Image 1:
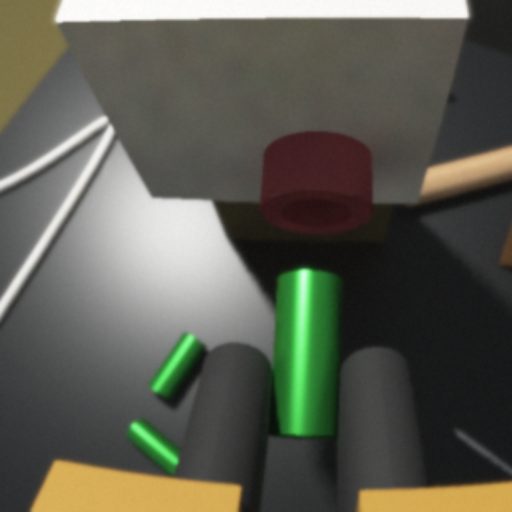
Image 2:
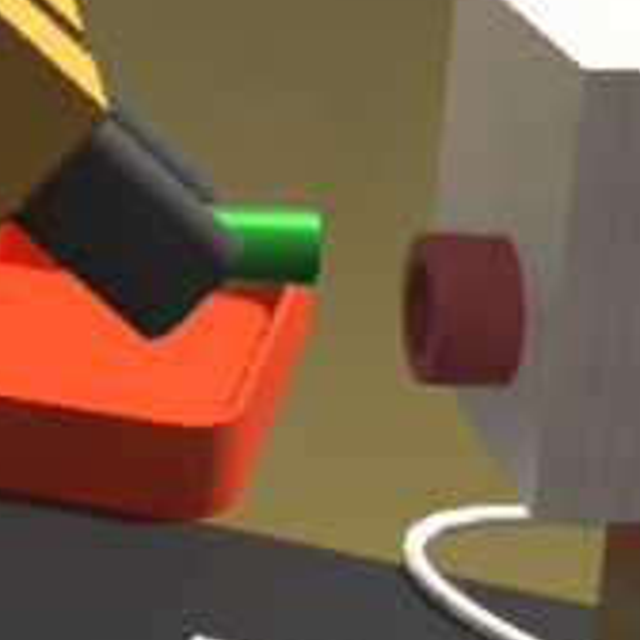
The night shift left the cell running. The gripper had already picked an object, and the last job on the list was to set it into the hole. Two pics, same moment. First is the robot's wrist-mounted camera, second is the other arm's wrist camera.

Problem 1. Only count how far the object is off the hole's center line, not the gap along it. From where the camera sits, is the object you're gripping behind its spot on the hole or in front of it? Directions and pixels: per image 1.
In front

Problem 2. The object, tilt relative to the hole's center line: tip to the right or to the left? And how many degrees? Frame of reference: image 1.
0 degrees
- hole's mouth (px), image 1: [316, 213]
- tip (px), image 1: [309, 280]
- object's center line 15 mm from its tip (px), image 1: [306, 373]
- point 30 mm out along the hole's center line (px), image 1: [310, 380]
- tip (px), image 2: [312, 247]
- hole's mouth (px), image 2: [419, 308]
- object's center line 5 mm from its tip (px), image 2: [275, 246]
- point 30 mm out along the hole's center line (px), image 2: [197, 303]
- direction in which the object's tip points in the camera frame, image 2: [1.00, 0.03, 0.06]
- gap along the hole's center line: 15.1 mm
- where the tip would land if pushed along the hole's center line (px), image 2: [424, 250]
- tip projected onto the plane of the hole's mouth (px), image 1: [312, 194]

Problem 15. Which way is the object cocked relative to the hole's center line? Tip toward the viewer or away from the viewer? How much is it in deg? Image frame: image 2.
0 degrees
